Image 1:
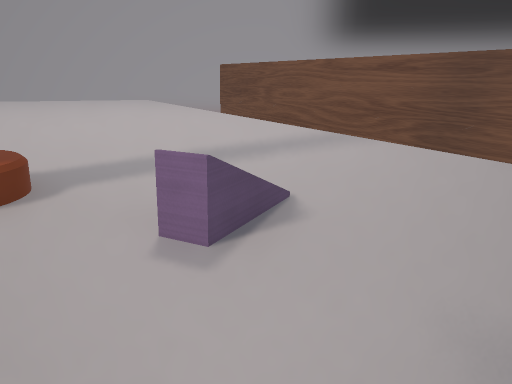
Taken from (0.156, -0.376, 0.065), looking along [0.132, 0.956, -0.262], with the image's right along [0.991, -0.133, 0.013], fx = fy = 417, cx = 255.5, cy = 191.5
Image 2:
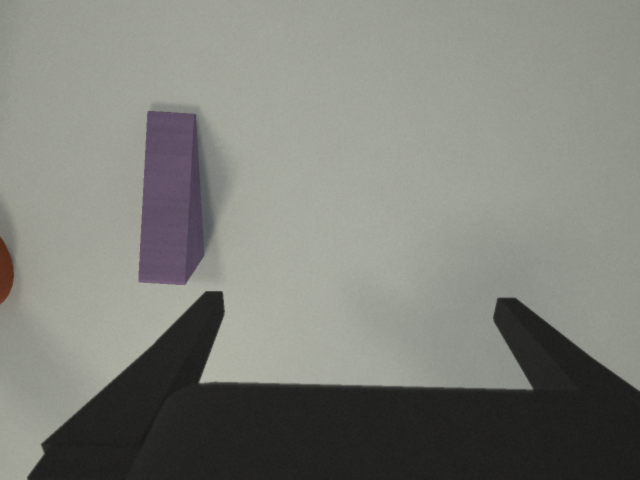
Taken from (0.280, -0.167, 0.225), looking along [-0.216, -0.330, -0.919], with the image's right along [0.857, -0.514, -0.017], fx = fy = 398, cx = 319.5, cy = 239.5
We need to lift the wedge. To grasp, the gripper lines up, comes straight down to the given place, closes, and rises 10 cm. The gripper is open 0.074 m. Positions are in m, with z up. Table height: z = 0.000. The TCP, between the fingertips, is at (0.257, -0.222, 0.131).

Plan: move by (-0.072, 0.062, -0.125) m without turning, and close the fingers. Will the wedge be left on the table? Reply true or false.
false

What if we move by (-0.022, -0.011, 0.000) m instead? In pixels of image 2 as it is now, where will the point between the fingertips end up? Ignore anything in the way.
(310, 364)

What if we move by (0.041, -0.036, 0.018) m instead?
(588, 383)

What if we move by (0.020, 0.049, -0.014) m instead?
(330, 99)

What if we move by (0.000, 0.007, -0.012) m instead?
(346, 266)

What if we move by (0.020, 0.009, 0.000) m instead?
(408, 244)

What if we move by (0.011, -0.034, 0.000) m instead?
(446, 374)

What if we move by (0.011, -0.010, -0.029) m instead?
(394, 265)

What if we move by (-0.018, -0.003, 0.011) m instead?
(307, 365)
